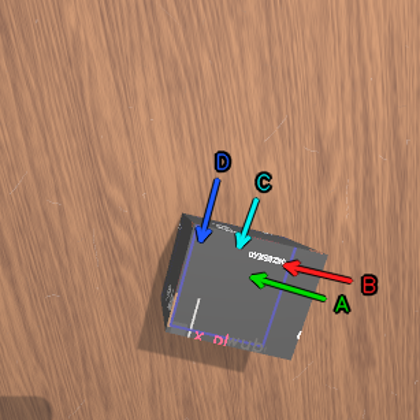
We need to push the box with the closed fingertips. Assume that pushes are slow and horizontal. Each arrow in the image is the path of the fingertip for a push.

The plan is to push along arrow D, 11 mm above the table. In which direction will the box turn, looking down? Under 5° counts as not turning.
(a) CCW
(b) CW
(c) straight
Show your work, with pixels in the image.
The push goes from [217, 180] to [200, 240].
In the image, it goes mostly down.
The center of mass is at [231, 279]. Projected to the push's height, it's at [223, 270].
The push's line passes left of the center of mass.
Pushing down, left of the center of mass, turns it counterclockwise.
Answer: a
